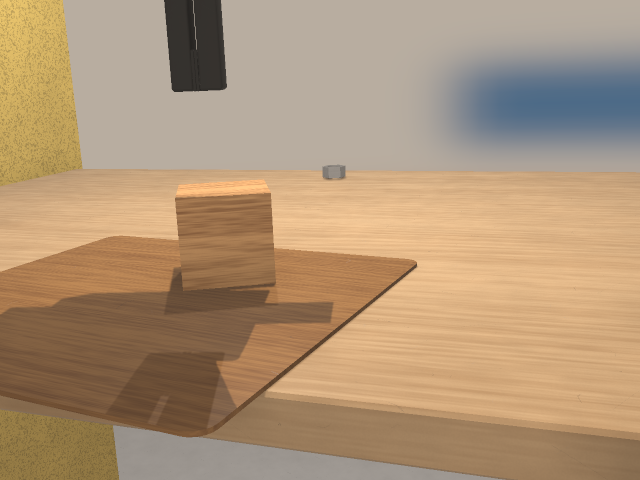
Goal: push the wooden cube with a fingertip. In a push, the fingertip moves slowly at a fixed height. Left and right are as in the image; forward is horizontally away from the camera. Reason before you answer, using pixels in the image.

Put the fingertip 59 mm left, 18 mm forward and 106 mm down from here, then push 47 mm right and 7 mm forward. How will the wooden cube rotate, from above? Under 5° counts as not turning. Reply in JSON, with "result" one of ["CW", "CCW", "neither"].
Center of mass: (225, 232)
Path: (128, 257) to (200, 252)
Looking along the push, its line passes 9 mm right of the center of mass.
Pushing on the right turns it counterclockwise.
Answer: {"result": "CCW"}
